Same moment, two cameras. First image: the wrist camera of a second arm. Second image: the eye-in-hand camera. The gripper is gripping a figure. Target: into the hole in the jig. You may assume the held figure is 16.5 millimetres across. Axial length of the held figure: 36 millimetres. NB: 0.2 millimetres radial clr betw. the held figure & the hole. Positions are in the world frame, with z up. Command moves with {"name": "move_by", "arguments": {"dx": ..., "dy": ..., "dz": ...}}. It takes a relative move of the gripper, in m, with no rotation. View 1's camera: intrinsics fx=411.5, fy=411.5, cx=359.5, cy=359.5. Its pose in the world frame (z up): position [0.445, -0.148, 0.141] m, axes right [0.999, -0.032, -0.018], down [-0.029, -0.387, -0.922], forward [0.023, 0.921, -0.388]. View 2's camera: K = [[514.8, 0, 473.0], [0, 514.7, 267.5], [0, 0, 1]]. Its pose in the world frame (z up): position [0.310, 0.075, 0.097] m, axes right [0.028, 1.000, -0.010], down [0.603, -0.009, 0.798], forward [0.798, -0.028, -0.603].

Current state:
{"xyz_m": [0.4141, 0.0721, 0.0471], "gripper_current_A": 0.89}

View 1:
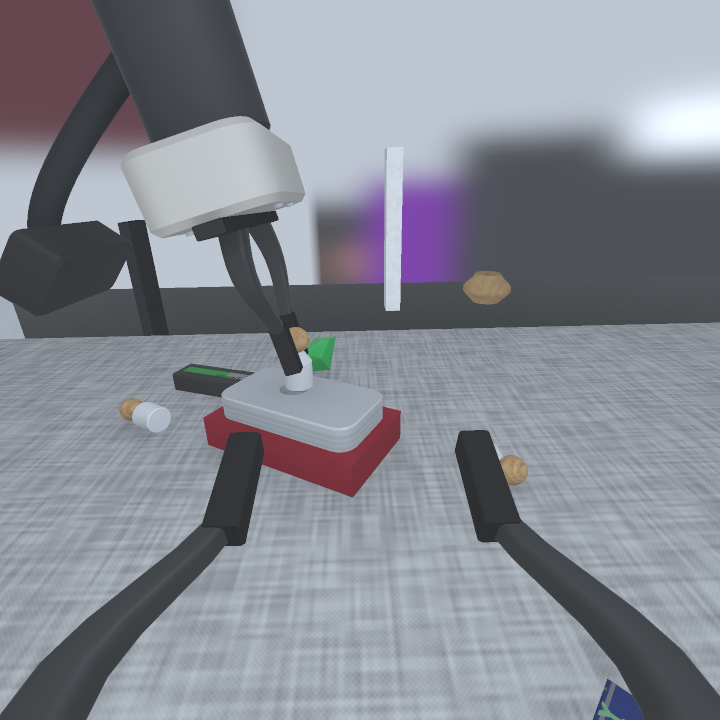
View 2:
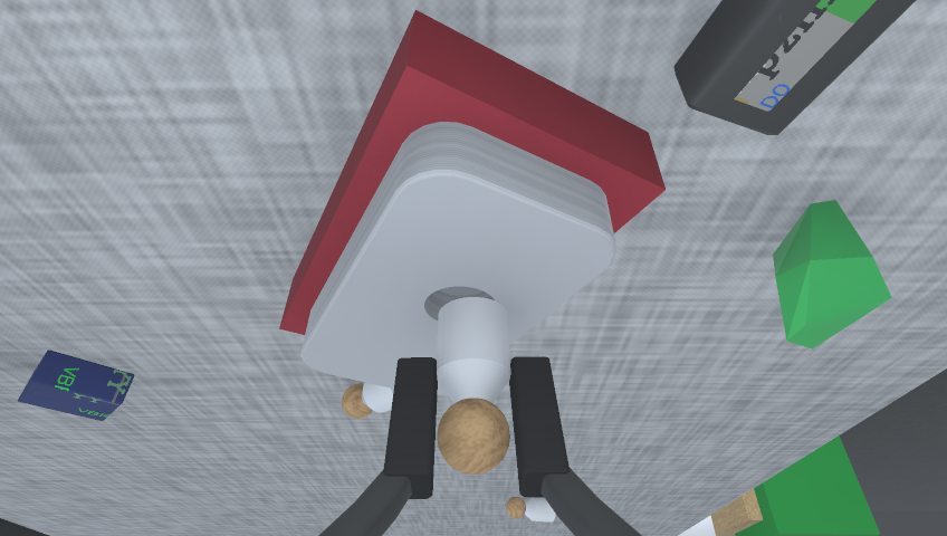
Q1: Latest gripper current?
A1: 0.89 A
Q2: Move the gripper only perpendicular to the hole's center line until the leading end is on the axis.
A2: {"name": "move_by", "arguments": {"dx": -0.0029, "dy": -0.0029, "dz": 0.0000}}
